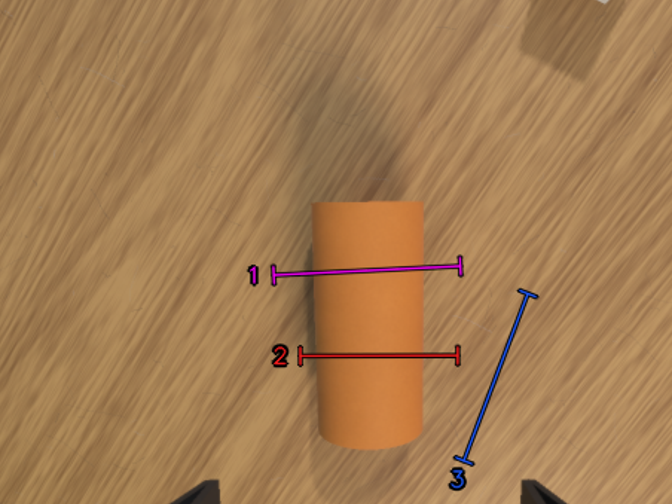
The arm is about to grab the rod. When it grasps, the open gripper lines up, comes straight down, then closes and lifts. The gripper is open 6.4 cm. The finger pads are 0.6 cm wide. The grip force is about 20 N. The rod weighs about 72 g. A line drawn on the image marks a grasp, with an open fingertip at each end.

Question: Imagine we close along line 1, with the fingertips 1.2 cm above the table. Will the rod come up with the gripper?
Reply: Yes
